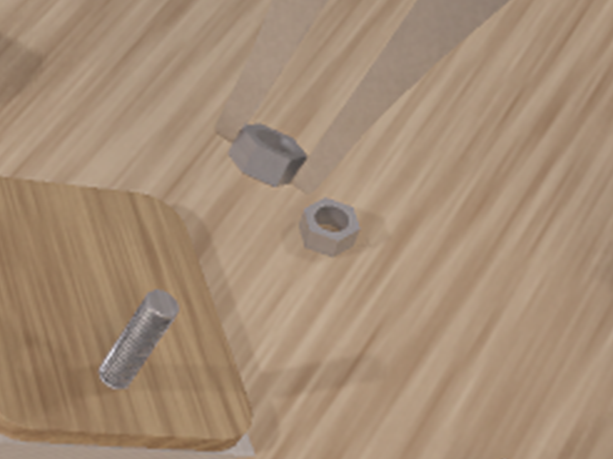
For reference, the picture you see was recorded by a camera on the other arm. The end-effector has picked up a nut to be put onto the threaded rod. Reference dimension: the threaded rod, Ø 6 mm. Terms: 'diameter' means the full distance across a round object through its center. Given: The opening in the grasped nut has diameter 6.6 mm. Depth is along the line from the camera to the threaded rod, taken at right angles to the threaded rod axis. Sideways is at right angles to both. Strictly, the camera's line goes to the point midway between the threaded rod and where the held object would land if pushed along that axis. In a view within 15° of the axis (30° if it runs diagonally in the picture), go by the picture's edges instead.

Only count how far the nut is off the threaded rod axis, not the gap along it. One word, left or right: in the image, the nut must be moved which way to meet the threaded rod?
left

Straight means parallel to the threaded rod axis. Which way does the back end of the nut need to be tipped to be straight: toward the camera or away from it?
The back end needs to be tipped toward the camera.

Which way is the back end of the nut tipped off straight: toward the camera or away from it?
The back end is tipped away from the camera.

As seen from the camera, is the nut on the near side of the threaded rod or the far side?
far
